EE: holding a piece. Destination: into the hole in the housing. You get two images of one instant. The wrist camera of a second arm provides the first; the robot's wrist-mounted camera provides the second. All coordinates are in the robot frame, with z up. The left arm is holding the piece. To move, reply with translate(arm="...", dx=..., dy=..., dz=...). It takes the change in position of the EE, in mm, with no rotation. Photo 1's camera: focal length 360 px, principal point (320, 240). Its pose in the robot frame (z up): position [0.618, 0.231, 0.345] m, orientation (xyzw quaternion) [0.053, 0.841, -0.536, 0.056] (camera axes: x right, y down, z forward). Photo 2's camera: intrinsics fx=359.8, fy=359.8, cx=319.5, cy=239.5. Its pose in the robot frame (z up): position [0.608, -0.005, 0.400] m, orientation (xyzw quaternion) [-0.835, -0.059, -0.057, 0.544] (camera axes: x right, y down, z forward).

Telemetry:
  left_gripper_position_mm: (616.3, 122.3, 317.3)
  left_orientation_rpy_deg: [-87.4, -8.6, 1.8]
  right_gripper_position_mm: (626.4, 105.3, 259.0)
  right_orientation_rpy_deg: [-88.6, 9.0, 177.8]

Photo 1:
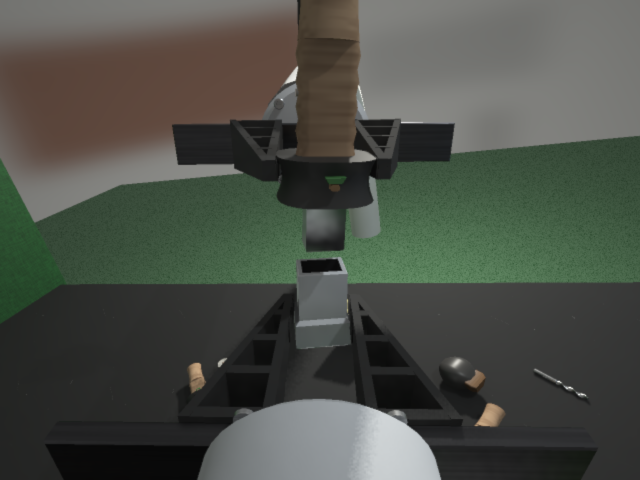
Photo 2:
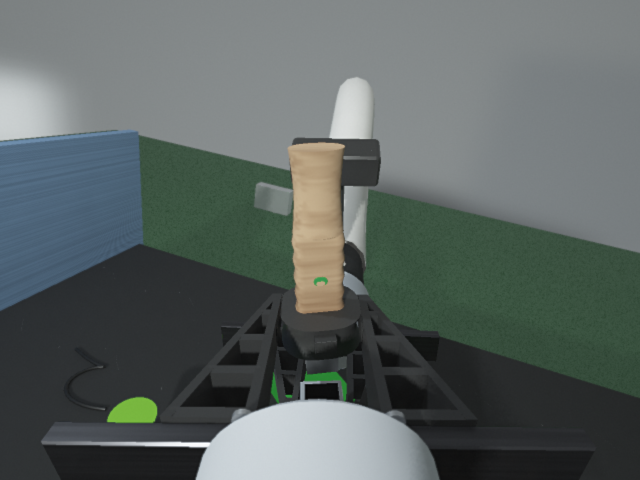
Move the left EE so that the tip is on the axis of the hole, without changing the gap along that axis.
translate(arm="left", dx=0.5, dy=-5.9, dz=-0.2)
